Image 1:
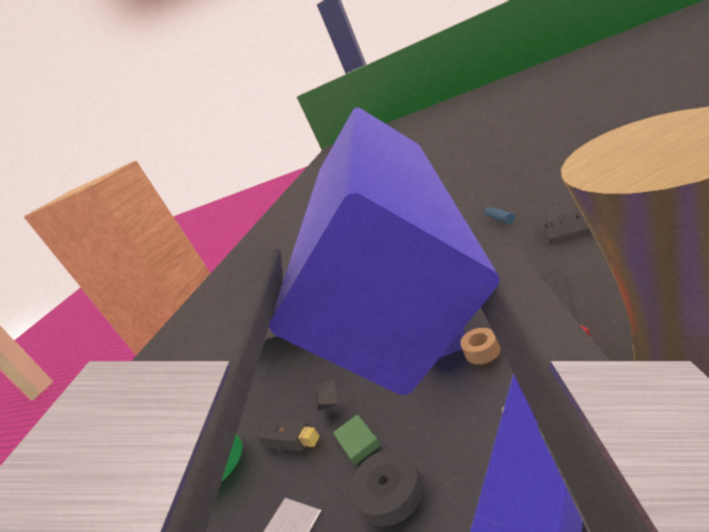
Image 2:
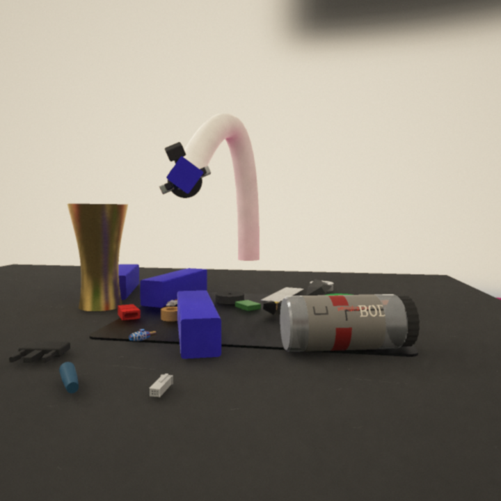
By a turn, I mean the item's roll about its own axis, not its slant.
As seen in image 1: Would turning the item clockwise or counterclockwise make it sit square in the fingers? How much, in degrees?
30.4° counterclockwise

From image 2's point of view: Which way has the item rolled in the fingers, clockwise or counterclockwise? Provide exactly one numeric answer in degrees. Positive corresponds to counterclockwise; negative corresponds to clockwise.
30.4

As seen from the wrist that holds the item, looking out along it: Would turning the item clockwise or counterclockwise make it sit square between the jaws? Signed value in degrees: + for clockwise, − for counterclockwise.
-30.4

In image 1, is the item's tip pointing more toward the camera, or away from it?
away

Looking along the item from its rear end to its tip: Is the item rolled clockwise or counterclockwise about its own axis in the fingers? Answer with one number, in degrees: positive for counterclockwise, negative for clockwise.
-30.4
